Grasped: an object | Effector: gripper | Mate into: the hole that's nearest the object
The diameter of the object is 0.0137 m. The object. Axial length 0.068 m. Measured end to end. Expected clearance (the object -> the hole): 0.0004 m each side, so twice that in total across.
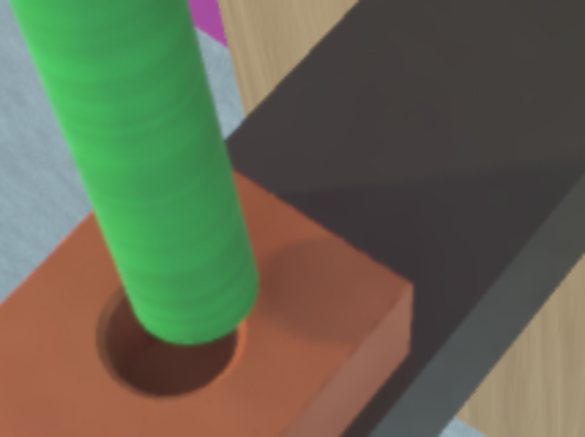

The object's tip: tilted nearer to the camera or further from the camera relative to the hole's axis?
nearer
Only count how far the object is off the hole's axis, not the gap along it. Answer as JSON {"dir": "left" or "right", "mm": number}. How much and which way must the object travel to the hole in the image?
{"dir": "left", "mm": 3.5}
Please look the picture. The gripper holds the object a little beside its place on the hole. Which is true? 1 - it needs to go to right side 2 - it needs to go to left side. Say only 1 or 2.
2
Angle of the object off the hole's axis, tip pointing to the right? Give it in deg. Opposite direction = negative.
4
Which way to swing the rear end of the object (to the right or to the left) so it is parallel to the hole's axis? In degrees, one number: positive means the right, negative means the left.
4
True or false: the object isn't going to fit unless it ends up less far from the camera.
True
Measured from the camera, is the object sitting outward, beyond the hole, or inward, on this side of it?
Outward
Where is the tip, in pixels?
(195, 287)
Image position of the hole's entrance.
(170, 331)
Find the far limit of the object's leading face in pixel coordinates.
(183, 236)
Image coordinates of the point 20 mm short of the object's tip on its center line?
(158, 176)
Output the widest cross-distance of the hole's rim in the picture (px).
135 px
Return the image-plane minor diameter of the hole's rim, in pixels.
118 px
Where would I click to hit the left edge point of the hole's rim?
(104, 346)
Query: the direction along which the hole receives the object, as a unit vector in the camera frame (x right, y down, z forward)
[0.07, 0.50, 0.86]
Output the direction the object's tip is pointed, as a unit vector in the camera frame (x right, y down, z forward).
[0.15, 0.54, 0.83]
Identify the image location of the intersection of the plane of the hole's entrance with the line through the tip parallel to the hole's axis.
(198, 303)
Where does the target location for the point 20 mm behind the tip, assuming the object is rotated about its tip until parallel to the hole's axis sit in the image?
(174, 184)
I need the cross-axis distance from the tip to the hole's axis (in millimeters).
4.4 mm
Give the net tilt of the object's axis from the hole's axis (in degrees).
5°
